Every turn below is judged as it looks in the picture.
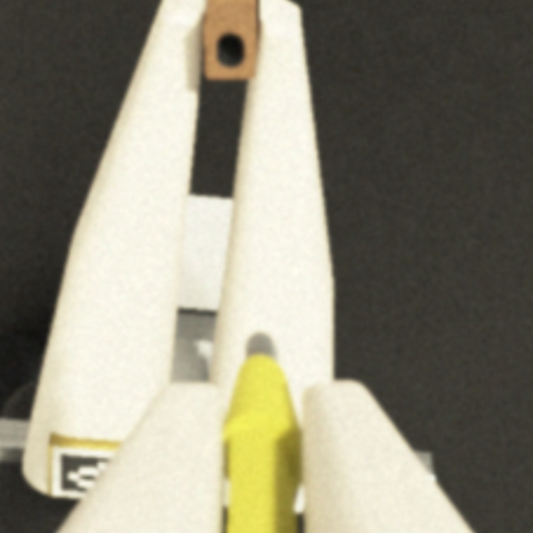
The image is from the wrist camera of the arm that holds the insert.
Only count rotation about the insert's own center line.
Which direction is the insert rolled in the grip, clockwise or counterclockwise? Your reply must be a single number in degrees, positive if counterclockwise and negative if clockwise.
22
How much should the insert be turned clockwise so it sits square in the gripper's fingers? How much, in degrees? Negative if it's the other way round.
22
